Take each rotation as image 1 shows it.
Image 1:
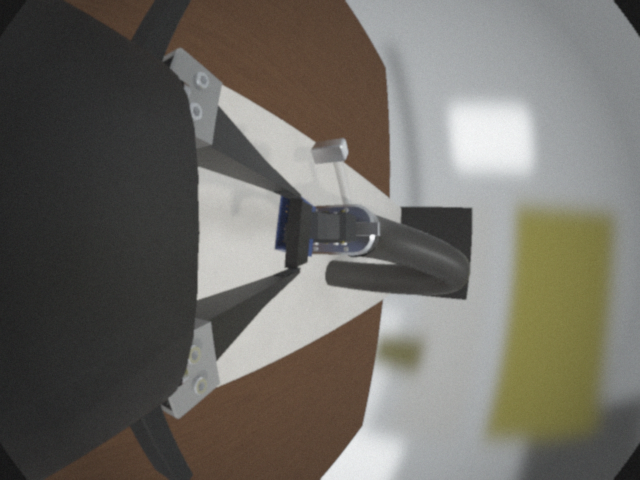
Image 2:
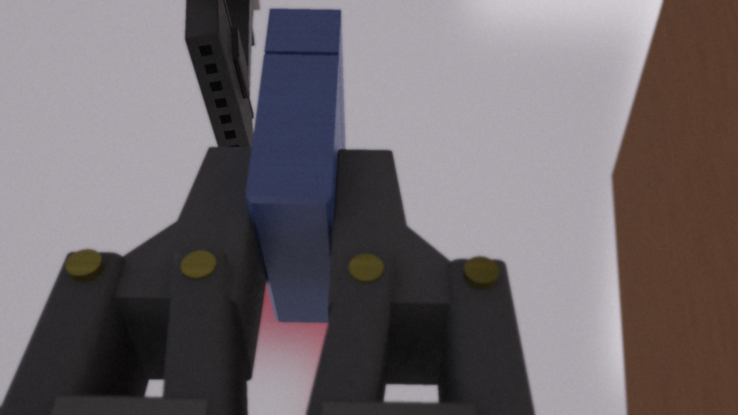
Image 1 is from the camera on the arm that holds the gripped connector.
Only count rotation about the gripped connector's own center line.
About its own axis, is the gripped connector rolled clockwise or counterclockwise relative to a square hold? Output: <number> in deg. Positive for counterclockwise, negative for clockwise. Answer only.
-5
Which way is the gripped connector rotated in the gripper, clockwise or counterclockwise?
clockwise
